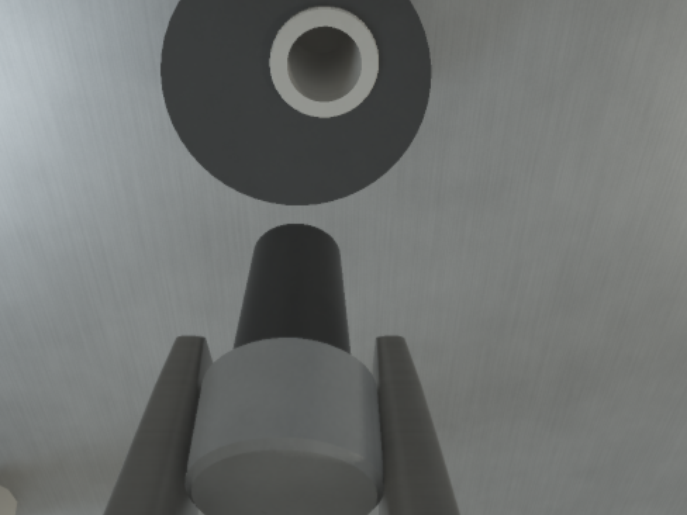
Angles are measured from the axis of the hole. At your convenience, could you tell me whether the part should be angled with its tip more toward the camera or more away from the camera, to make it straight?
Away
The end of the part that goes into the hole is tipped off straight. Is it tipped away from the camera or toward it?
toward
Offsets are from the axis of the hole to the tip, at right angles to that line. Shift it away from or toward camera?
Toward
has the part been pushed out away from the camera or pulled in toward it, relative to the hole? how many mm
pushed out away from the camera, 15.4 mm
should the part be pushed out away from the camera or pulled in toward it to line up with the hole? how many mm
pulled in toward the camera, 15.4 mm
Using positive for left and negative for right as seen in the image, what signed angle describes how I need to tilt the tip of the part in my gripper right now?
2.2°
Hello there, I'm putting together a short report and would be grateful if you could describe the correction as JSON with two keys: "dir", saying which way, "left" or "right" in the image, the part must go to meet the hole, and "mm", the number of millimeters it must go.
{"dir": "right", "mm": 7.8}
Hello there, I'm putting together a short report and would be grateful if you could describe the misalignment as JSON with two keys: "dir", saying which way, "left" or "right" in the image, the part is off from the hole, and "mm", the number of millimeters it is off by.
{"dir": "left", "mm": 7.8}
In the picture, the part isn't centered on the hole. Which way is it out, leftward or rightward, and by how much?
Leftward, 7.8 mm
